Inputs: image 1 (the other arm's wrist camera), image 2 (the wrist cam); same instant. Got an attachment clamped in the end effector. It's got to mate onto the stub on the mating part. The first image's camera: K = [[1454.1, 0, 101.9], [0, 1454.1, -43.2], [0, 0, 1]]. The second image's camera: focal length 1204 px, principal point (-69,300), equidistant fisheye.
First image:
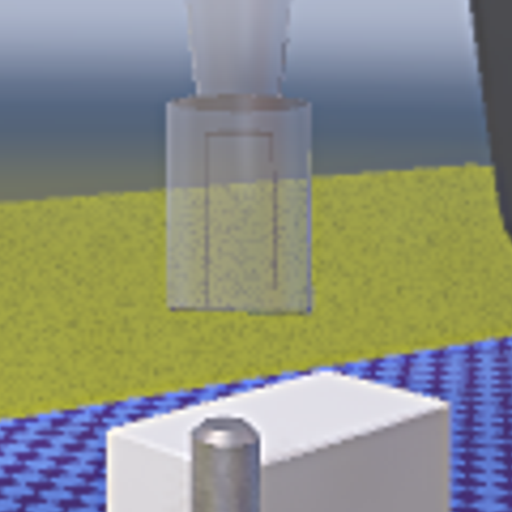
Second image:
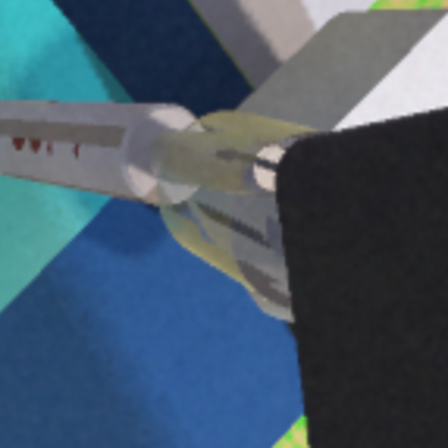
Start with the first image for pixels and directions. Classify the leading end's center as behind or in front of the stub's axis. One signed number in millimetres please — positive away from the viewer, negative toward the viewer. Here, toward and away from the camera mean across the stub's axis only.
10.2

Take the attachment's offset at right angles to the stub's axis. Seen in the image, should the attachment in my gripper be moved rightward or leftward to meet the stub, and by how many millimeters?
Leftward, 1.3 mm

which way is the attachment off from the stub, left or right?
right

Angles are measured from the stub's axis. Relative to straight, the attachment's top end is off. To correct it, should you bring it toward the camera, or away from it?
toward

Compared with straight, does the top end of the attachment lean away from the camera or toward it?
away
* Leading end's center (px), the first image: (239,311)
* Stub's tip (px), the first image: (225,424)
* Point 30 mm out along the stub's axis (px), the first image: (227,96)
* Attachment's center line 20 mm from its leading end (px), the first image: (238,109)
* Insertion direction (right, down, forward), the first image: [-0.01, 1.00, -0.02]
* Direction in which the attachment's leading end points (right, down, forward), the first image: [-0.02, 0.97, -0.22]
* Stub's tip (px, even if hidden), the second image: (272,167)
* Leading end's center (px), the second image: (228,186)
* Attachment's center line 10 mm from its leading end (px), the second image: (266,201)
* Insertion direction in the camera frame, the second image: [-0.29, -0.16, 0.94]
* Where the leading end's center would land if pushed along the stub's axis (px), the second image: (186,179)
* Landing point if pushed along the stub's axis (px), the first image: (239,392)

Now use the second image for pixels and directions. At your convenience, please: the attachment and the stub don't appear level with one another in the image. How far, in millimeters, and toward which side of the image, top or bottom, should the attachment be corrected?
Toward the top, 2.4 mm

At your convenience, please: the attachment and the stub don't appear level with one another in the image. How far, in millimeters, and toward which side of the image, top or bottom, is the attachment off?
Toward the bottom, 2.4 mm
